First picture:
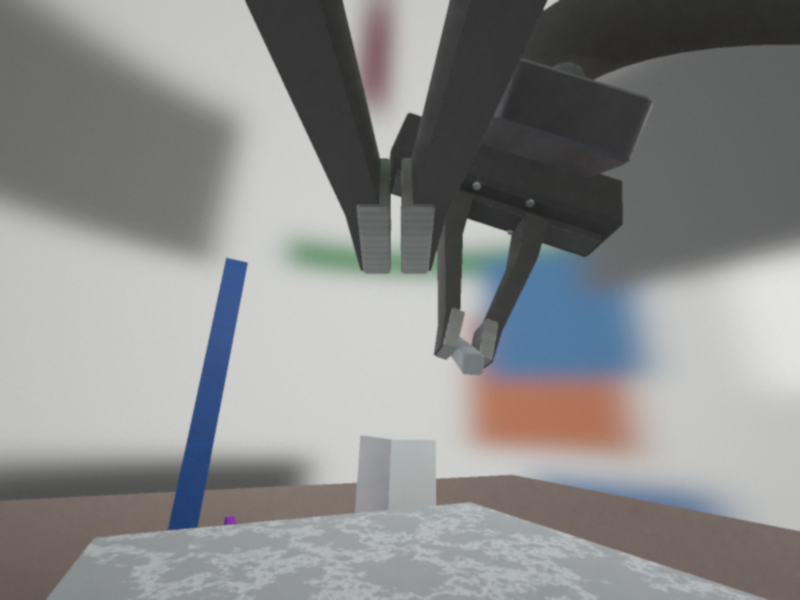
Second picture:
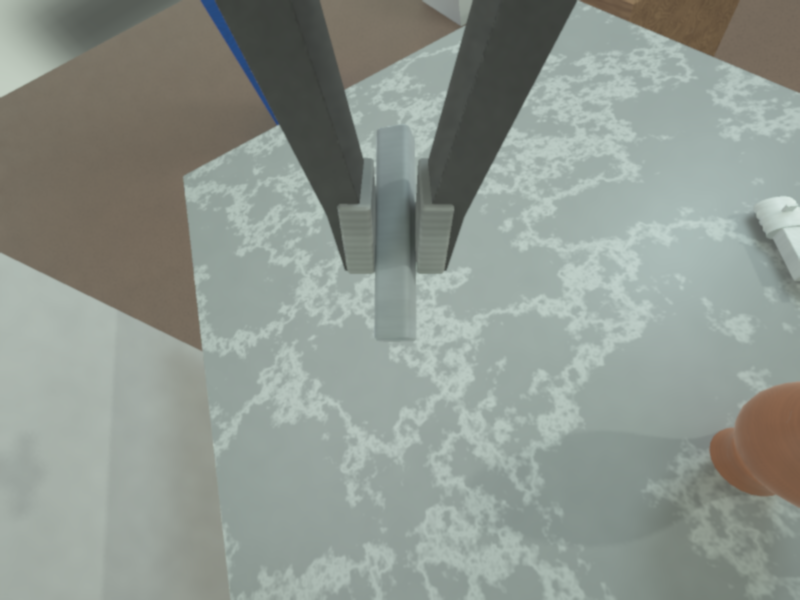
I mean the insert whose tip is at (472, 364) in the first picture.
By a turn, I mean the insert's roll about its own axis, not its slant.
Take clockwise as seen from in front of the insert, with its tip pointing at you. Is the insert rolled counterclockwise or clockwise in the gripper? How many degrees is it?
counterclockwise, 16°
